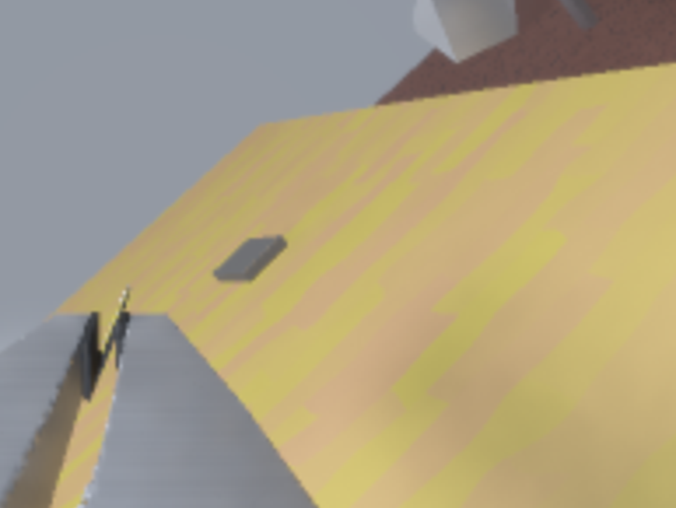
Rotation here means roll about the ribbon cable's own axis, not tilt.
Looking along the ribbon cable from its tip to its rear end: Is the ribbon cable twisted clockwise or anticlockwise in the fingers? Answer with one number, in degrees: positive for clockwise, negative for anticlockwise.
-23
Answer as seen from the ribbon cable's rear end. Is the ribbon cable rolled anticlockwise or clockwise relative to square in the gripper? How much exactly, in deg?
clockwise, 23°
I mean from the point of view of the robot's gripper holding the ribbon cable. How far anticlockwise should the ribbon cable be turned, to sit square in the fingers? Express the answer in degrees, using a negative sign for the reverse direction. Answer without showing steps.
23
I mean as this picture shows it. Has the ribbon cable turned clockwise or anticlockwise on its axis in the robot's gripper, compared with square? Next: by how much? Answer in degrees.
clockwise, 23°
